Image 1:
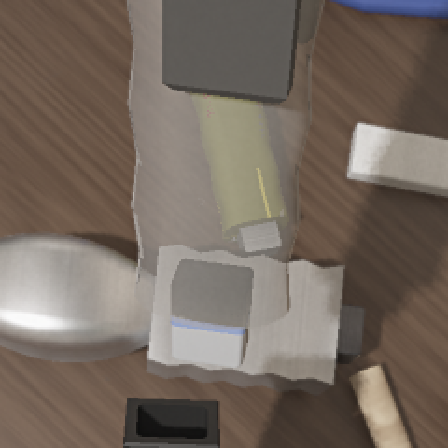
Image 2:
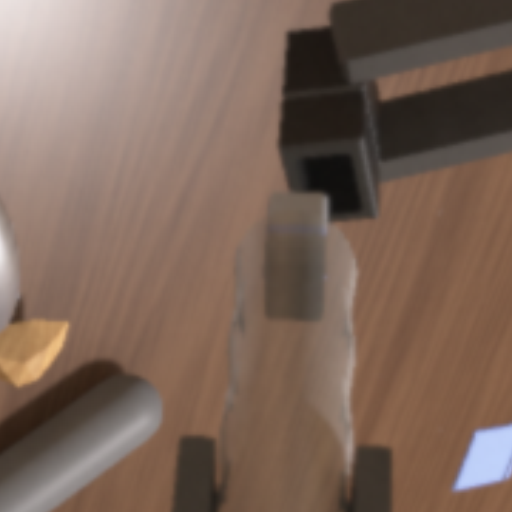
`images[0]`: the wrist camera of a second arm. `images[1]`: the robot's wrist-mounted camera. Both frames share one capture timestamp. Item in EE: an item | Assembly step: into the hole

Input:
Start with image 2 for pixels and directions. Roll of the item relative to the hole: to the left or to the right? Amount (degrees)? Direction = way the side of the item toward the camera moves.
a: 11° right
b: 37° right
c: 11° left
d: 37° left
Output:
a
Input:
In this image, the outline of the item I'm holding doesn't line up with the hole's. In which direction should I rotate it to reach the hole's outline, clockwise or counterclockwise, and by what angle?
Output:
Counterclockwise, 11°.
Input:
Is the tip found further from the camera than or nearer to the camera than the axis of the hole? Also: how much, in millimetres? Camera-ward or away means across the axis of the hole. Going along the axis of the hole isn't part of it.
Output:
nearer, 4.2 mm
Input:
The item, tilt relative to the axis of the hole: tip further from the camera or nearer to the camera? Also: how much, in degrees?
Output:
nearer, 1°
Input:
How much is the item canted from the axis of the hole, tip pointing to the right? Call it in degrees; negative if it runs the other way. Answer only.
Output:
0
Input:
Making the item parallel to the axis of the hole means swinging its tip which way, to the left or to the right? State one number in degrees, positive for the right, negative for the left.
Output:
0
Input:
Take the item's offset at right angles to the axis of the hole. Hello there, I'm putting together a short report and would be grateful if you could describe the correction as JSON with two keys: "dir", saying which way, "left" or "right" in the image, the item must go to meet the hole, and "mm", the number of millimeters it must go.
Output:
{"dir": "right", "mm": 3.6}
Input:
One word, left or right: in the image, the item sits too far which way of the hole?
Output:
left
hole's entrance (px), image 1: [172, 421]
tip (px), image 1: [210, 349]
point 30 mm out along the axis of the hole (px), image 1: [177, 227]
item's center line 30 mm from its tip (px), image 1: [218, 129]
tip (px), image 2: [297, 221]
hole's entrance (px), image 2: [329, 185]
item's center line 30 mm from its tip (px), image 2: [287, 425]
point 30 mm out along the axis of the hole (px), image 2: [320, 370]
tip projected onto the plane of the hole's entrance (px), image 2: [302, 158]
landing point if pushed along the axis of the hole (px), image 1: [206, 410]
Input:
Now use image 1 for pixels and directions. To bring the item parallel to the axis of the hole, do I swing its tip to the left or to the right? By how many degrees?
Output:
left, 1°
